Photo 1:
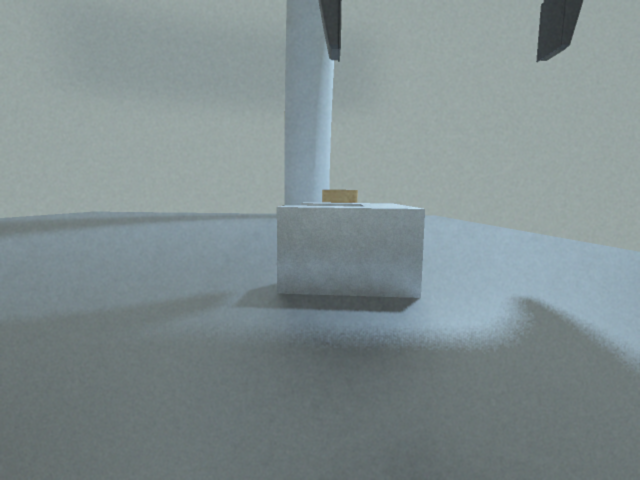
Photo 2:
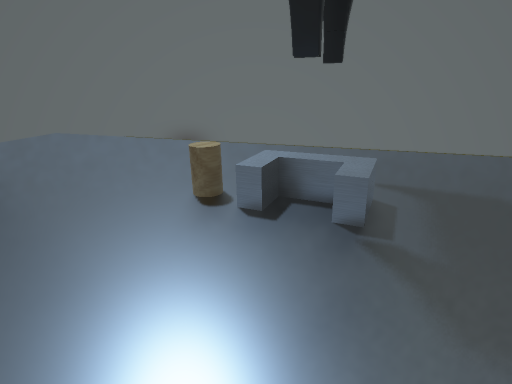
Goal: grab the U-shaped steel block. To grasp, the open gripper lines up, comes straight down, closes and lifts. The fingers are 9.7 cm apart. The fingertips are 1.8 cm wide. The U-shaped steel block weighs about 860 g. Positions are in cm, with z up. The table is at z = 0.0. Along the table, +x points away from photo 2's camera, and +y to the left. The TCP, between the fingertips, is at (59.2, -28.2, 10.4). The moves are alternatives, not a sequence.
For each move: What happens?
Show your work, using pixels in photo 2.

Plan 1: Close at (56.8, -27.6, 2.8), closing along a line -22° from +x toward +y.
Open fingertips: (299, 180) and (326, 150)
Their height above the table: 2.8 cm
Way in: clear.
The fingers overlap it by 0.5 cm from their tips.
Width at the pads: 2.1 cm
Once gripped, the pads press on it head-on.
Weight: about 860 g
Center of mass: (309, 180), 1.2 cm horizontally from the middle of where it's gripped
The pads can hold that.
Answer: It's held firmly, and lifts cleanly.

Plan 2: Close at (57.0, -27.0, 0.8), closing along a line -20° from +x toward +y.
Open fingertips: (292, 207) and (315, 170)
Their height above the table: 0.8 cm
Way in: clear.
The fingers overlap it by 2.5 cm from their tips.
Width at the pads: 2.1 cm
Once gripped, the pads press on it head-on.
Weight: about 860 g
Center of mass: (309, 180), 1.3 cm horizontally from the middle of where it's gripped
The pads can hold that.
Answer: It's held firmly, and lifts cleanly.

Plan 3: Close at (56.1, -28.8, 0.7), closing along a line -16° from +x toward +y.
Open fingertips: (325, 214) and (334, 173)
Their height above the table: 0.7 cm
Way in: clear.
The fingers overlap it by 2.7 cm from their tips.
Width at the pads: 5.4 cm
Once gripped, the pads press on it head-on.
Weight: about 860 g
Center of mass: (309, 180), 2.0 cm horizontally from the middle of where it's gripped
The pads can hold that.
Answer: It's held firmly, and lifts cleanly.

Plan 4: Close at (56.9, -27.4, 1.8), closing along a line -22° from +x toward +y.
Open fingertips: (295, 194) and (323, 160)
Their height above the table: 1.8 cm
Way in: clear.
The fingers overlap it by 1.6 cm from their tips.
Width at the pads: 2.1 cm
Once gripped, the pads press on it head-on.
Weight: about 860 g
Center of mass: (309, 180), 1.1 cm horizontally from the middle of where it's gripped
The pads can hold that.
Answer: It's held firmly, and lifts cleanly.

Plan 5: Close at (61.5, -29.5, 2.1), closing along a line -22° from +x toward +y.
Open fingertips: (315, 170) and (334, 147)
Their height above the table: 2.1 cm
Way in: a finger hits the U-shaped steel block at (326, 157).
Answer: A finger hits the U-shaped steel block on the way in.

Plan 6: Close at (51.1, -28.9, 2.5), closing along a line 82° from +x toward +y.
Open fingertips: (274, 187) and (433, 191)
Their height above the table: 2.5 cm
Way in: clear.
The fingers overlap it by 0.8 cm from their tips.
Width at the pads: 2.2 cm
Once gripped, the pads press on it about 10° from head-on.
Weight: about 860 g
Center of mass: (309, 180), 4.8 cm horizontally from the middle of where it's gripped
That's more twist than the pads can resist.
Answer: It swings in the fingers, since they grip too far from its center of mass.

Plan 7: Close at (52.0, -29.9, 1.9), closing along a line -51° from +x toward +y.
Open fingertips: (312, 213) and (399, 179)
Their height above the table: 1.9 cm
Way in: clear.
The fingers overlap it by 1.5 cm from their tips.
They meet a corner or a slope.
That's too steep for friction to hold.
Answer: It slips out as the fingers close.

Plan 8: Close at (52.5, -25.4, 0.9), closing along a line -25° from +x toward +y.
Open fingertips: (265, 235) and (312, 184)
Their height above the table: 0.9 cm
Way in: a finger hits the U-shaped steel block at (303, 154).
Answer: A finger hits the U-shaped steel block on the way in.
